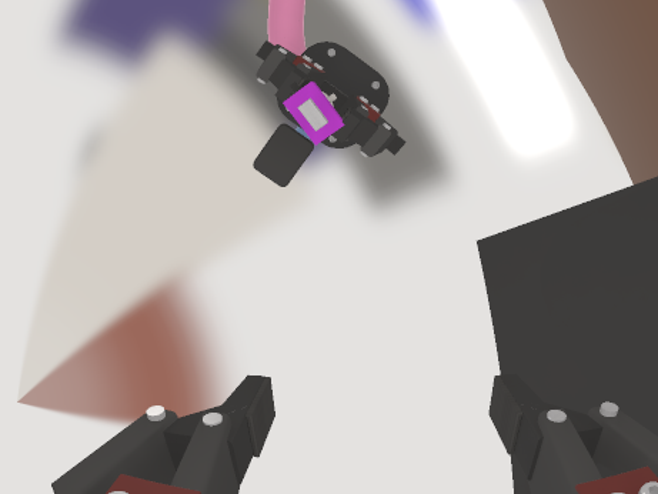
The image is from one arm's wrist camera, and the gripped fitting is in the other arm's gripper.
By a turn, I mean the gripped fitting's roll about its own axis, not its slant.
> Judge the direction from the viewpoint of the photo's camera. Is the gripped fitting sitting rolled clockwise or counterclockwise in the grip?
Clockwise
